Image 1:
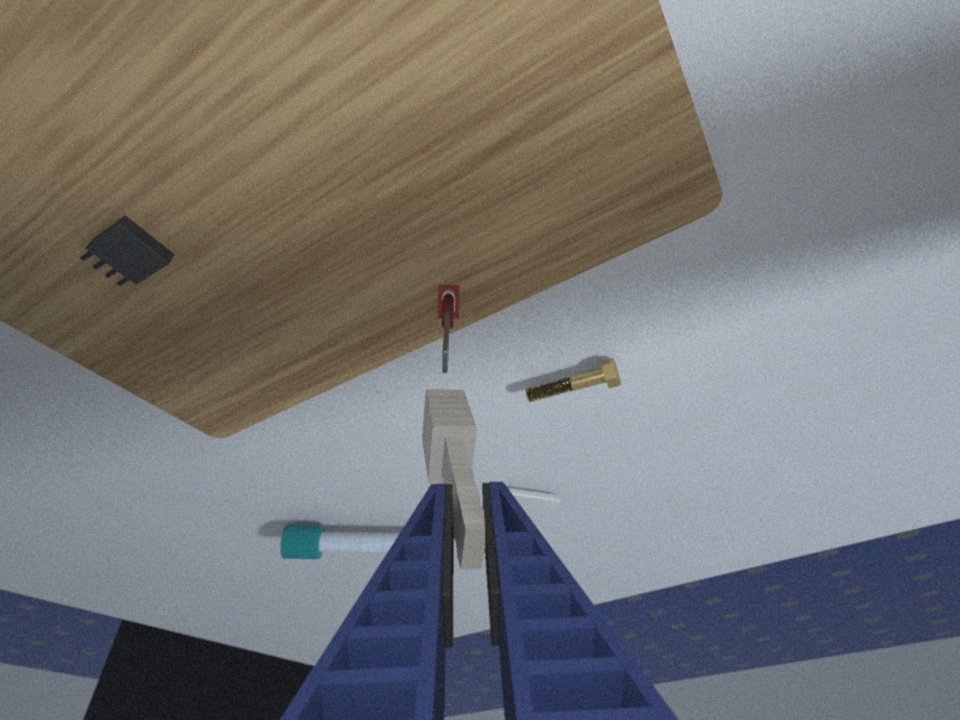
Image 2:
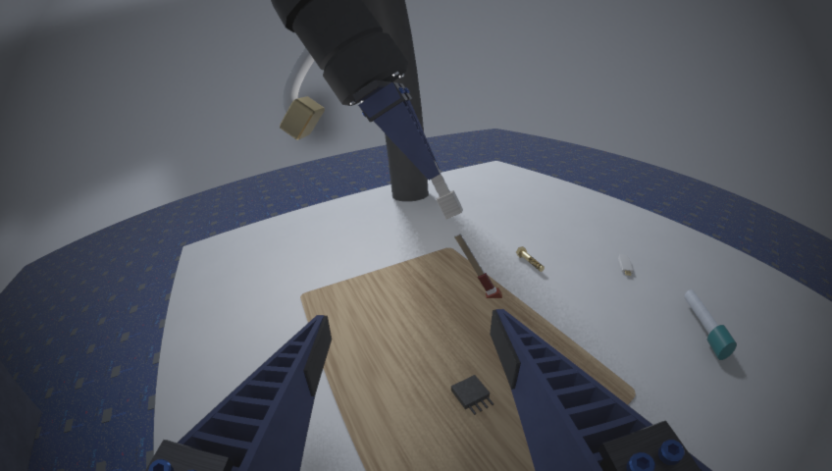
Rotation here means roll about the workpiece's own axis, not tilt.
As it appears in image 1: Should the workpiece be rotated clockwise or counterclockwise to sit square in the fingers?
Counterclockwise
